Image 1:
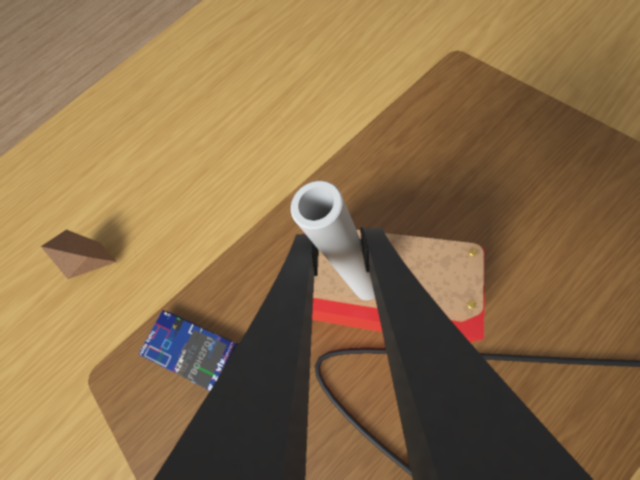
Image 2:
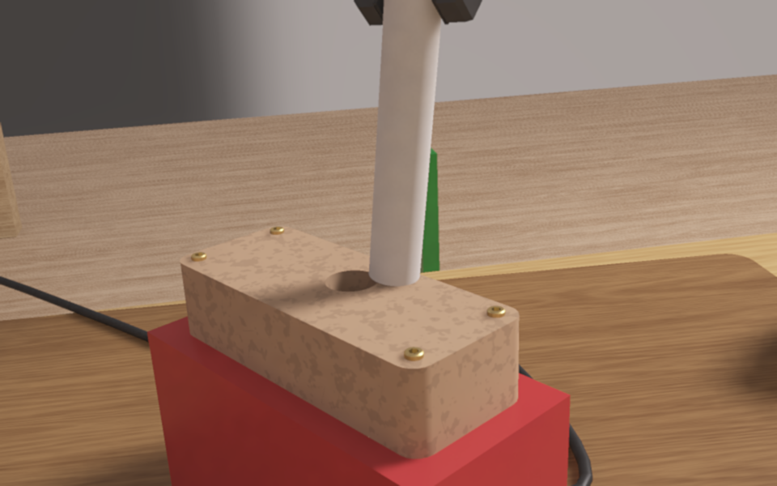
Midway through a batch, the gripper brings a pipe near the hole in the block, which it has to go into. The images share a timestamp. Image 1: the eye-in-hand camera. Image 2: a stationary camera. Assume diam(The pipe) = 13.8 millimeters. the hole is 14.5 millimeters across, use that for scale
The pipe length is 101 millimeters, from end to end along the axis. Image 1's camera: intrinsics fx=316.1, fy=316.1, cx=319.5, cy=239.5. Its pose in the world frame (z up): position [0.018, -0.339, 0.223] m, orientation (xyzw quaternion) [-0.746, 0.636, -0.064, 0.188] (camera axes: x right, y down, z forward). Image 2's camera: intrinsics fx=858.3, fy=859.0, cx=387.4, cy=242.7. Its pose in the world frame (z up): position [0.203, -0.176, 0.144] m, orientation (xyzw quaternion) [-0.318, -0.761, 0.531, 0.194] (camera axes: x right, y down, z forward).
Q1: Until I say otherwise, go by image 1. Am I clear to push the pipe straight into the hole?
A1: No. Swing the pipe's back end 7 degrees right, pivoting on its tip. Move the pipe 8.8 mm right and 7.6 mm toward the top of the picture. Then push it straight in.
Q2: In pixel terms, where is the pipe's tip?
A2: (366, 287)
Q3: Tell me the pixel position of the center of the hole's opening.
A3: (382, 273)
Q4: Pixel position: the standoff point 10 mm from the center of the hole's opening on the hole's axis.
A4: (382, 268)
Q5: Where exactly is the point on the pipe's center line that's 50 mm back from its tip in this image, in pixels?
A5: (350, 261)
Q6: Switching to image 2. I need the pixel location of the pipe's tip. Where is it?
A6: (394, 274)
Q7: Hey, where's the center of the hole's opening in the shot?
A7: (351, 280)
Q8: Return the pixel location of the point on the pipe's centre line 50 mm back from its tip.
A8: (406, 93)
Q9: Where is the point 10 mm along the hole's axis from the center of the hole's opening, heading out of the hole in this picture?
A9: (349, 246)
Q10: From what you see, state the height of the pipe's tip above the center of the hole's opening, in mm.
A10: 0.9 mm
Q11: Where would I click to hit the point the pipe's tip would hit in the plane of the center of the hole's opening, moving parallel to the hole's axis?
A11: (394, 277)
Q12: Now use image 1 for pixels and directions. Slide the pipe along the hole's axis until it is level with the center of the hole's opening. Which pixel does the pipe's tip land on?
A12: (366, 287)
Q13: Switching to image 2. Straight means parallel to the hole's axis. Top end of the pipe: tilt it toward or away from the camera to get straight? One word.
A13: away
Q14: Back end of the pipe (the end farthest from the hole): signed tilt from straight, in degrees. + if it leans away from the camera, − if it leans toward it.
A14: -4°
